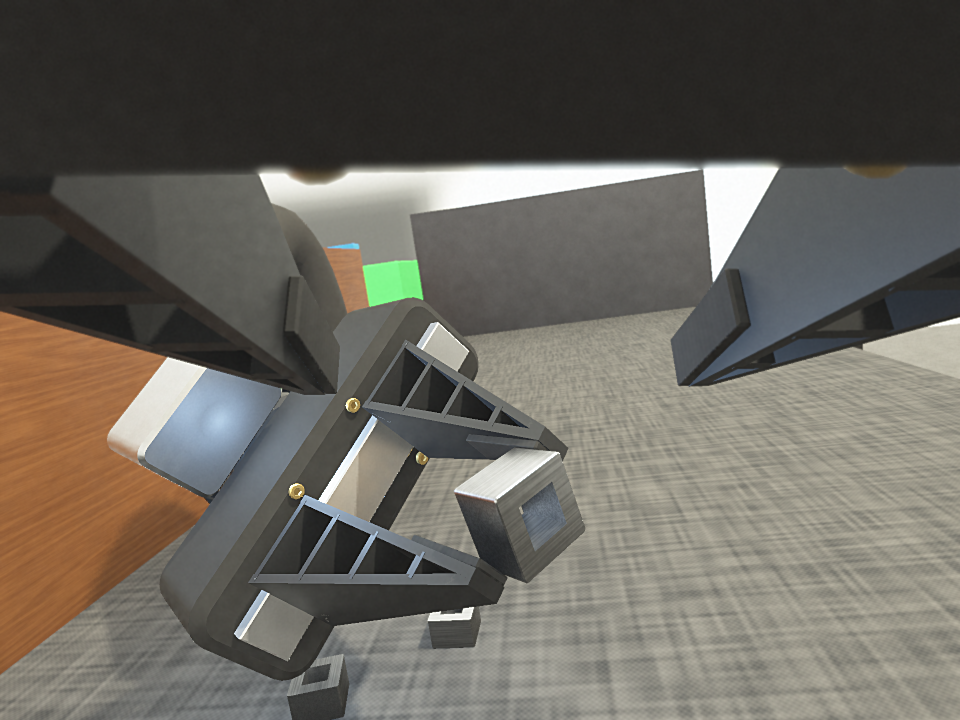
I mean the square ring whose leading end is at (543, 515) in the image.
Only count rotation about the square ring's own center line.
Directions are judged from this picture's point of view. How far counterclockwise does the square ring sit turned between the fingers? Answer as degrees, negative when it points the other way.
-30
